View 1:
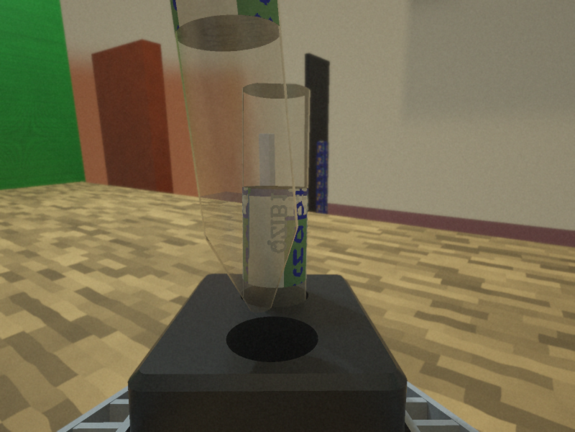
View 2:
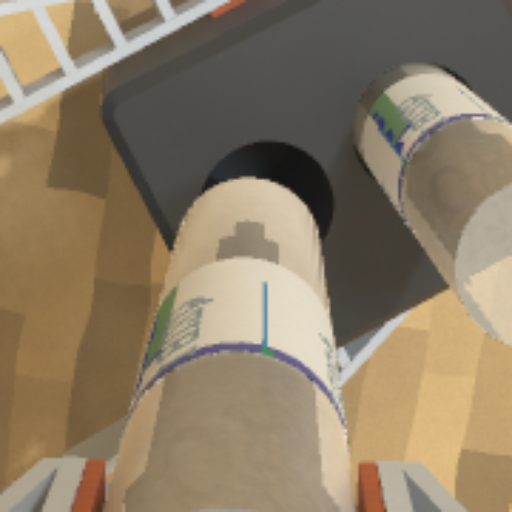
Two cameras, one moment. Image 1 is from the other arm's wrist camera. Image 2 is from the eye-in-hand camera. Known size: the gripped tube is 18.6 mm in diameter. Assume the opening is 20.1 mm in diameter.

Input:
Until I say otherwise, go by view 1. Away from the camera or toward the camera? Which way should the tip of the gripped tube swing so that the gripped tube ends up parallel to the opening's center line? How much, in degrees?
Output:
toward, 4°
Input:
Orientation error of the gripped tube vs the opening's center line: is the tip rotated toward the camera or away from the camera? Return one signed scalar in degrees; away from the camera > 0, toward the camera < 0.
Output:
4
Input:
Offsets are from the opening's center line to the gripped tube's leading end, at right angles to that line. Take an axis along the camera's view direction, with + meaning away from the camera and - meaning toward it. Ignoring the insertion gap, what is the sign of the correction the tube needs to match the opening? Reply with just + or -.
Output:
+
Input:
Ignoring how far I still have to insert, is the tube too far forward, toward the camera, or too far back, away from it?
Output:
It's too far forward.
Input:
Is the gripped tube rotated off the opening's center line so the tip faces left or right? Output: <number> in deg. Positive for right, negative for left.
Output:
6
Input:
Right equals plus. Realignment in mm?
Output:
2.6 mm
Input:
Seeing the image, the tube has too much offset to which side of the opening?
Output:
The left
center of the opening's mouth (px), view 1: (272, 336)
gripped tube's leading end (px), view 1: (260, 307)
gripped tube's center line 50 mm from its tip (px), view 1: (231, 50)
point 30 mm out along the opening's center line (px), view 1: (273, 199)
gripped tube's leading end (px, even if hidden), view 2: (250, 217)
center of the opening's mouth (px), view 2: (266, 207)
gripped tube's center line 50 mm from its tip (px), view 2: (242, 341)
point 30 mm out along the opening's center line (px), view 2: (293, 281)
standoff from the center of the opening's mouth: 7.6 mm
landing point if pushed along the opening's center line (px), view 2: (245, 200)
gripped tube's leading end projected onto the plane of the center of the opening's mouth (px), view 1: (260, 341)
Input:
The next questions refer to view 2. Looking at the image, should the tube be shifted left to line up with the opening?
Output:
No
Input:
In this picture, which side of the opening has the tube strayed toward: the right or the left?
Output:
It has strayed toward the left.
